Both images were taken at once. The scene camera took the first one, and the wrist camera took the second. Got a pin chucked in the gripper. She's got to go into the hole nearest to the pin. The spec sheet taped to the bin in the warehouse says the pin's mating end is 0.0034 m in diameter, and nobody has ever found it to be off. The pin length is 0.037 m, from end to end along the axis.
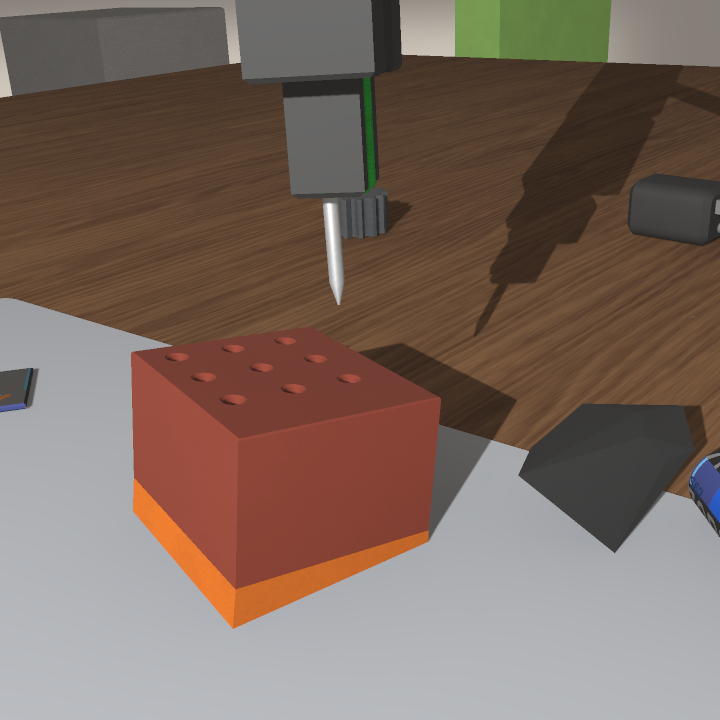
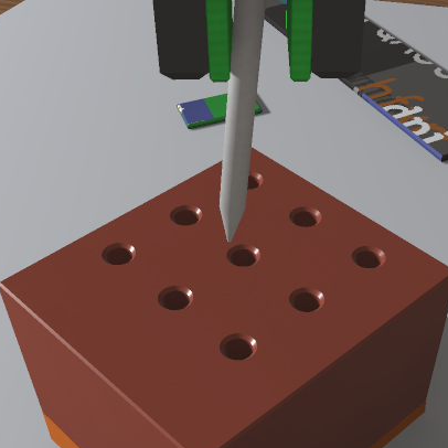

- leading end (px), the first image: [338, 305]
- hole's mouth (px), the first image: [348, 378]
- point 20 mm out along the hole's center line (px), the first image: [353, 294]
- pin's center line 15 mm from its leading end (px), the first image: [333, 237]
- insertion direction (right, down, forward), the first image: [-0.06, 0.94, 0.34]
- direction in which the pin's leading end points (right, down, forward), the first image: [0.08, 0.98, 0.21]
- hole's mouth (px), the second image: [238, 346]
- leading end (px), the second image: [229, 241]
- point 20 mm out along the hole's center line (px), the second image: [234, 241]
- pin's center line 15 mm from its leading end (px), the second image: [238, 133]
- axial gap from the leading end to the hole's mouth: 17.5 mm
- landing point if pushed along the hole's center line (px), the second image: [233, 331]
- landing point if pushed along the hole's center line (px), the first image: [334, 378]
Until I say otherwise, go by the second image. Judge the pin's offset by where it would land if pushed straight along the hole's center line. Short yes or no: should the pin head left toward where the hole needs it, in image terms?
No
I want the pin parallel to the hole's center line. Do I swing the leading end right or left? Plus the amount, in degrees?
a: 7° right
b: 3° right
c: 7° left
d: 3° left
a
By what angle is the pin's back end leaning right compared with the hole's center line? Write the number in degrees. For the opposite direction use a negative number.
7
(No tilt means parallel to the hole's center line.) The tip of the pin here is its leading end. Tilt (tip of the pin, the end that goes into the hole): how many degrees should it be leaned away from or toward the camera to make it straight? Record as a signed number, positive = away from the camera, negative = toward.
9°
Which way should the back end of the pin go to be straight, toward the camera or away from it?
Toward the camera, by 9°.
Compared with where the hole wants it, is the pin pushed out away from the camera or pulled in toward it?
Pushed out
